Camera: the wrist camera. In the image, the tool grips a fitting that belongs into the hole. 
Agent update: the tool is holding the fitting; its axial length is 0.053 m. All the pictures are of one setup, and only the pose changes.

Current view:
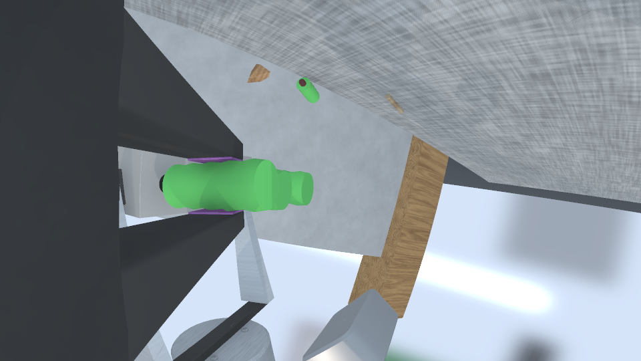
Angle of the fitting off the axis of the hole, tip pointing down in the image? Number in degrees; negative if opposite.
+5
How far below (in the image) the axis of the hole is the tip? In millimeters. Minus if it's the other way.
+1.2
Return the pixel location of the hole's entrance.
(166, 183)

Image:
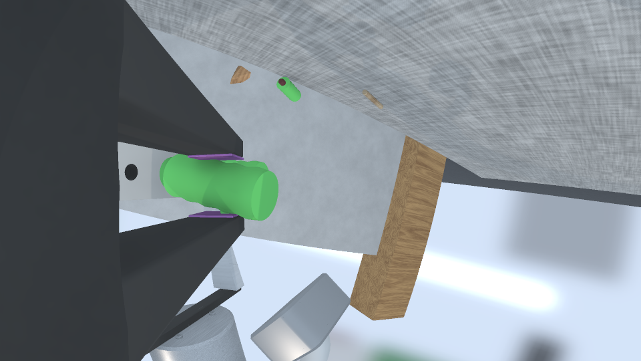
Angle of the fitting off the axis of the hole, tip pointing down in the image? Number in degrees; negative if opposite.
-7
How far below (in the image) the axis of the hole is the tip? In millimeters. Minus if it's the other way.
-0.5
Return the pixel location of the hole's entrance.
(131, 172)

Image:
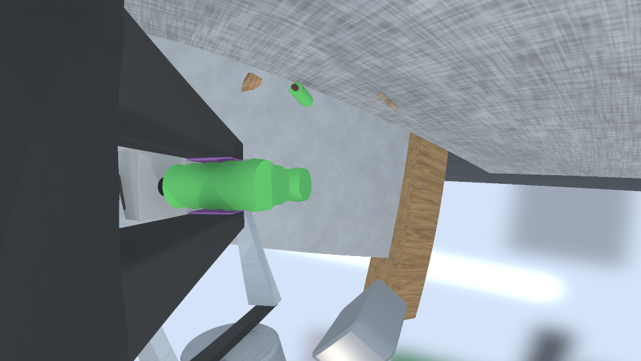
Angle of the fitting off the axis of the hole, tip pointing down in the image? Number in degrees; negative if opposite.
0
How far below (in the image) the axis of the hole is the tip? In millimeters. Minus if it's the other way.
-0.1
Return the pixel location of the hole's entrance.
(164, 186)

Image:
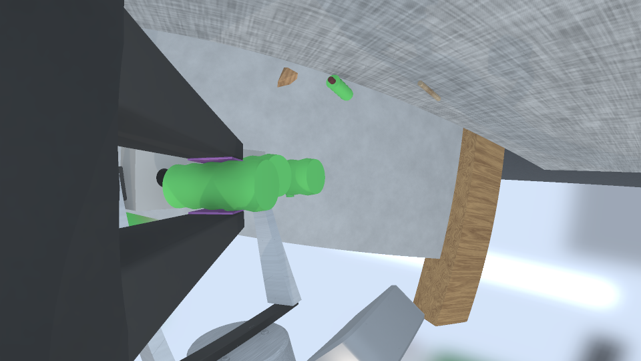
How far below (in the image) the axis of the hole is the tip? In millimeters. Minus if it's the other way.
+3.9
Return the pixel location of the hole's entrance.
(164, 177)

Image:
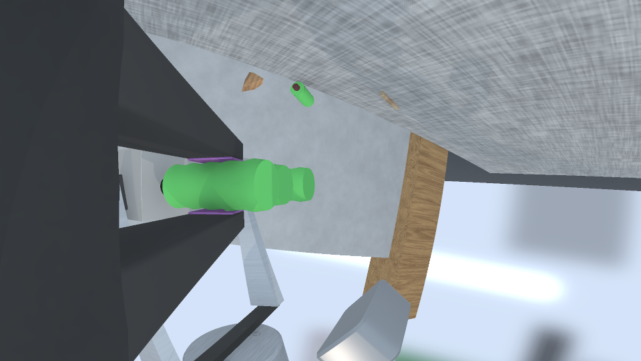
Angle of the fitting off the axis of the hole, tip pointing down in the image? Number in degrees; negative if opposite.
0
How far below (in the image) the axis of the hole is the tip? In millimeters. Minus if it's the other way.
0.0
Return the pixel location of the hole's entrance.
(167, 186)

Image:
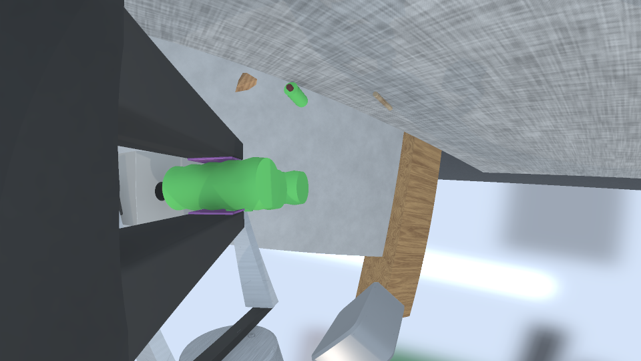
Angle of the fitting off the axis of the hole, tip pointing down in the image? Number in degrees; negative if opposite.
+2
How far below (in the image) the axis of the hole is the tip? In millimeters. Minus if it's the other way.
-1.1
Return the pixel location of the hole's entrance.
(161, 191)

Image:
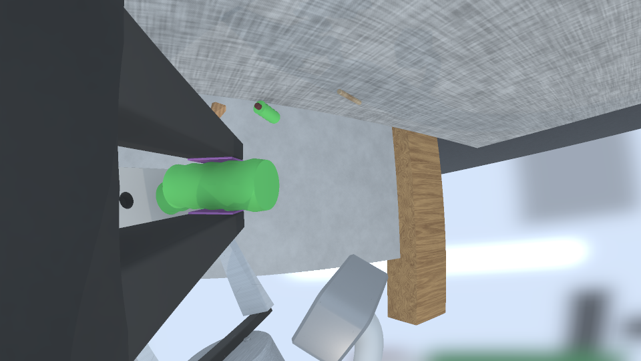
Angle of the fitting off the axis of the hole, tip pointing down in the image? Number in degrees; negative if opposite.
-13
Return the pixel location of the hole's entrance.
(126, 200)
